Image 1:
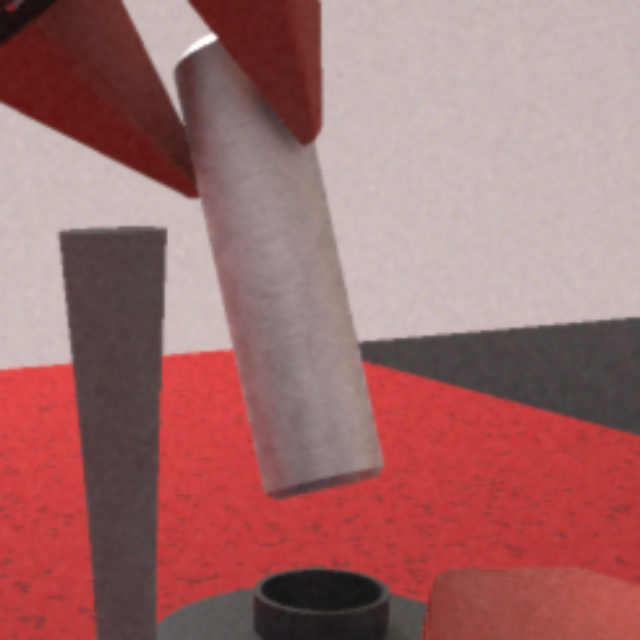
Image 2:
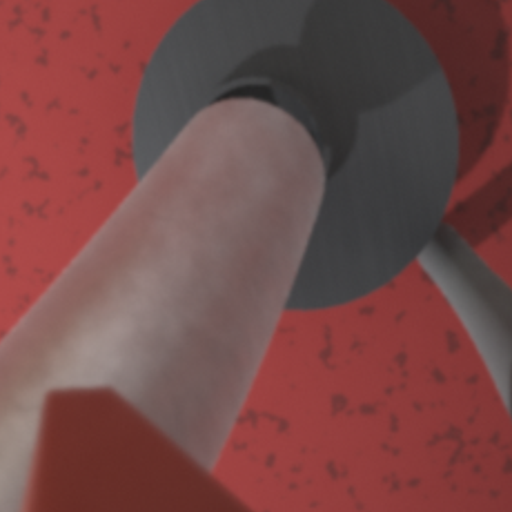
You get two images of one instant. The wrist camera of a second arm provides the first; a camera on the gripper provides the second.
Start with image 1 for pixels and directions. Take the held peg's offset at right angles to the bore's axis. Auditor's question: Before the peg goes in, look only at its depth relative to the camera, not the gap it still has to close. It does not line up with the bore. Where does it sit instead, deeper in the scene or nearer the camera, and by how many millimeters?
Deeper in the scene, 1.0 mm
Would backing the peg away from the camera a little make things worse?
Yes
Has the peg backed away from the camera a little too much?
Yes
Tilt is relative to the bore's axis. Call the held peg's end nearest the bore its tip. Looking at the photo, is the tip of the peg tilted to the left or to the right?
To the right.
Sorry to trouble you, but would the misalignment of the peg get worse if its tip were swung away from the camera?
No
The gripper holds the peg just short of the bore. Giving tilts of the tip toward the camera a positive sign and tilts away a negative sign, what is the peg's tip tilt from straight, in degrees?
+17.0°
